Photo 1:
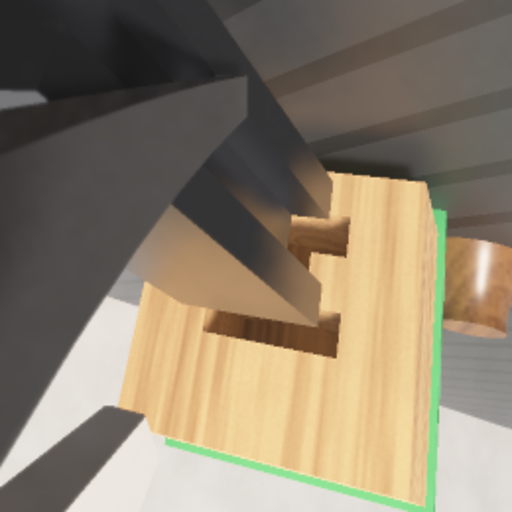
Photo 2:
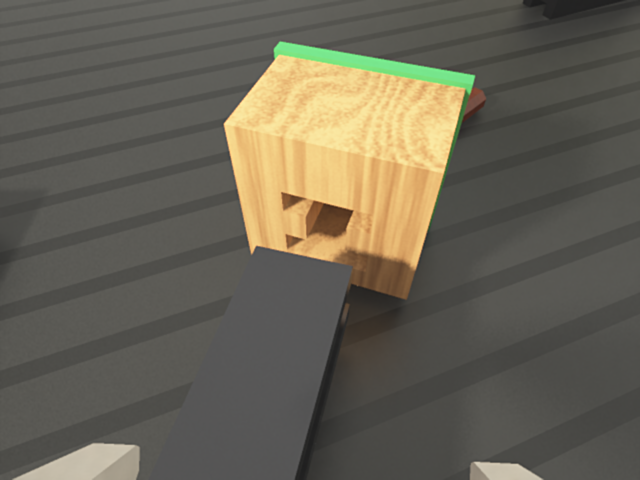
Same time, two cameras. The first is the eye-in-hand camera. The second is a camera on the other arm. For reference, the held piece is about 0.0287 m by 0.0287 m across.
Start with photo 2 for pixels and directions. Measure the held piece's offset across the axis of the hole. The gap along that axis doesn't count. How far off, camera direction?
1.6 mm too far from the camera.

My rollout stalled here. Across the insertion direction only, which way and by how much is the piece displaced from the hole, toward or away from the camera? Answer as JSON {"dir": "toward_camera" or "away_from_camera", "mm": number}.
{"dir": "away_from_camera", "mm": 1.6}

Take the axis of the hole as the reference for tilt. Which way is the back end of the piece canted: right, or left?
It's canted right.

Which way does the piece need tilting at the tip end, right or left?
Right
